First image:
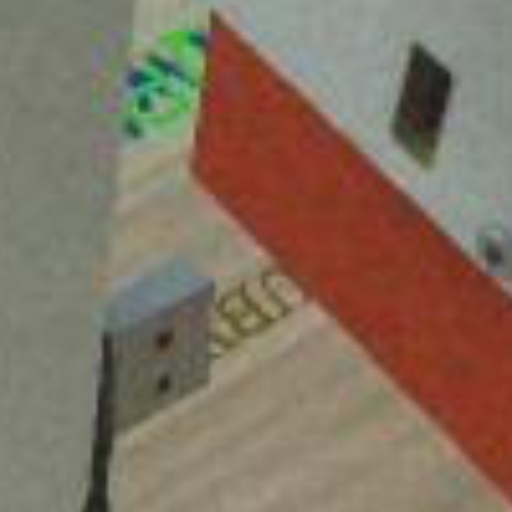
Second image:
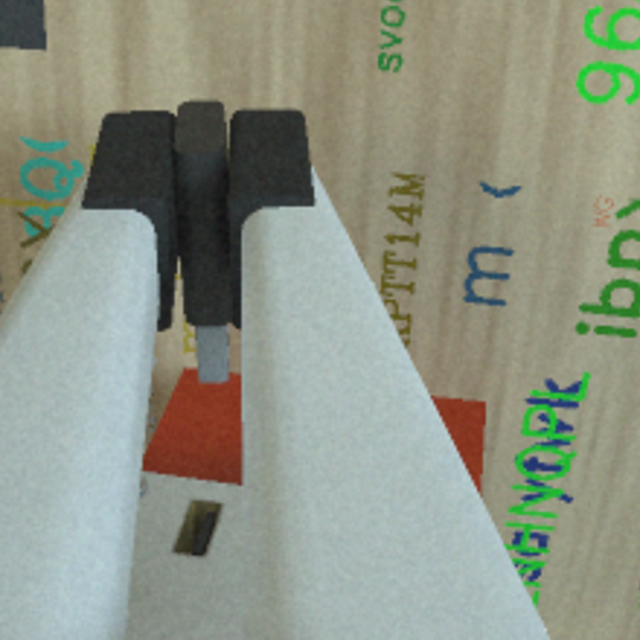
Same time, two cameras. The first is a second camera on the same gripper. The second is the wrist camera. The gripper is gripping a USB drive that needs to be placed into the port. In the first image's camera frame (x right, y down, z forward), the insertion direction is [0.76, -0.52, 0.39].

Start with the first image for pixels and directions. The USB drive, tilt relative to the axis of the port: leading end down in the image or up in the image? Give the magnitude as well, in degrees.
2° down
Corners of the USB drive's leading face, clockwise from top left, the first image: [181, 254], [216, 281], [211, 385], [178, 358]
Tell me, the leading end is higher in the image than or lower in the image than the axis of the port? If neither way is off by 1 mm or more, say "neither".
Lower
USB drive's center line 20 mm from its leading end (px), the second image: [207, 250]
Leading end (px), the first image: [196, 320]
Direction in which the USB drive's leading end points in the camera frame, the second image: [0.03, 0.82, 0.57]
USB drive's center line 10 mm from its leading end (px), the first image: [107, 370]
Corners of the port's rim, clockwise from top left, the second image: [192, 499], [222, 504], [204, 557], [172, 552]
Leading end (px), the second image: [214, 357]
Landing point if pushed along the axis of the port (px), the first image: [397, 198]
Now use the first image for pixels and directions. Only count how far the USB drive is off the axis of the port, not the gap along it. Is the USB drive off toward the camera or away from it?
away
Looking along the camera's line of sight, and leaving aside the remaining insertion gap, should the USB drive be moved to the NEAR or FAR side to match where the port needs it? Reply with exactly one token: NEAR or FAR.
NEAR
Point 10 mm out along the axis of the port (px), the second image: [196, 479]
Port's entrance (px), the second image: [198, 527]
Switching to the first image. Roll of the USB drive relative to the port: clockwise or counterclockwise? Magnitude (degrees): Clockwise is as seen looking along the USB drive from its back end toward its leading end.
12° counterclockwise
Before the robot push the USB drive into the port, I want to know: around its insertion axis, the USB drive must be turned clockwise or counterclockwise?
Clockwise
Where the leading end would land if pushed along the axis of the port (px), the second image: [217, 475]
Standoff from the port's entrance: 2.38 cm
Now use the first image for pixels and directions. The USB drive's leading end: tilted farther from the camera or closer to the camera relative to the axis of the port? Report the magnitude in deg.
6° farther
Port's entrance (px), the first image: [422, 106]
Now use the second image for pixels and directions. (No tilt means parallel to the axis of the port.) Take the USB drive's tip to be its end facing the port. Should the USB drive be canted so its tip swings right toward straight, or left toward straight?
Left
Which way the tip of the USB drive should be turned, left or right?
It should be turned to the left.
